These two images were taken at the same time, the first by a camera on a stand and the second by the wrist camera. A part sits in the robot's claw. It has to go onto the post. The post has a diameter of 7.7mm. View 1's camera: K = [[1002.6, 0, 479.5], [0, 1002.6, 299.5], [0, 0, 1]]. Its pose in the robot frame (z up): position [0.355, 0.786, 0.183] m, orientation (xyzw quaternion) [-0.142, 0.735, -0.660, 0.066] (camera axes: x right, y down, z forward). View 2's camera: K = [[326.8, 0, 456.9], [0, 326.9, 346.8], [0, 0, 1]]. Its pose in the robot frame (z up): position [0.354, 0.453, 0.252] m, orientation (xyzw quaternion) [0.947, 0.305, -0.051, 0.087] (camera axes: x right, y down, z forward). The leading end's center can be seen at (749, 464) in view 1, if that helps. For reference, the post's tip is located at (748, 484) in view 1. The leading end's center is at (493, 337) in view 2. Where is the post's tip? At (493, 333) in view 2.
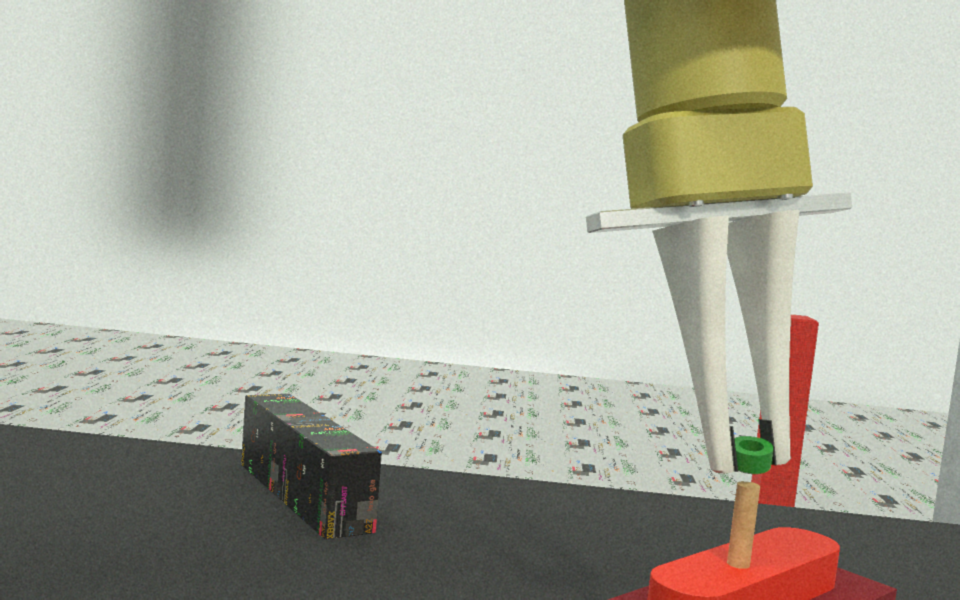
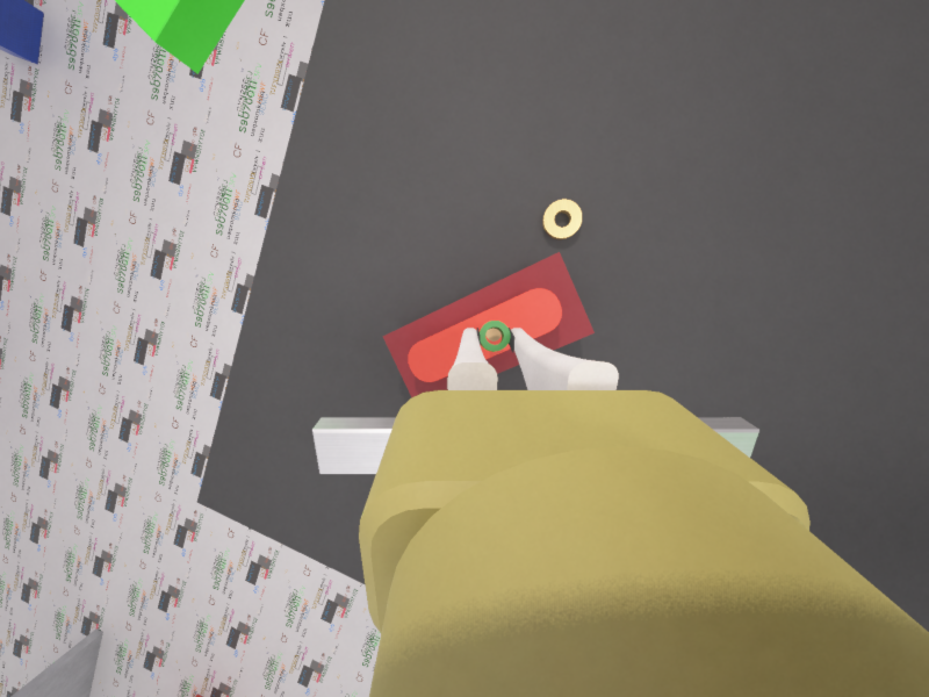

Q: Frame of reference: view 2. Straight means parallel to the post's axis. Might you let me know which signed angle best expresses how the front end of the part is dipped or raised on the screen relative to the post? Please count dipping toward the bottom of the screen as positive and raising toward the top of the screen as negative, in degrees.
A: +10.4°
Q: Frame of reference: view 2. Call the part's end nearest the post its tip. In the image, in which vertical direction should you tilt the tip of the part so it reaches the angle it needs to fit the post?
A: Up
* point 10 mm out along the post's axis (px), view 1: (752, 456)
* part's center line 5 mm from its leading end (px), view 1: (750, 451)
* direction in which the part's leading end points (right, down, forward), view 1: [-0.01, 0.94, 0.33]
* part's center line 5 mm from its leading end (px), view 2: (494, 336)
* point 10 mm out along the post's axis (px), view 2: (492, 335)
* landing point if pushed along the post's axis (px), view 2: (493, 335)
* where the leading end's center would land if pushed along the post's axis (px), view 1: (746, 483)
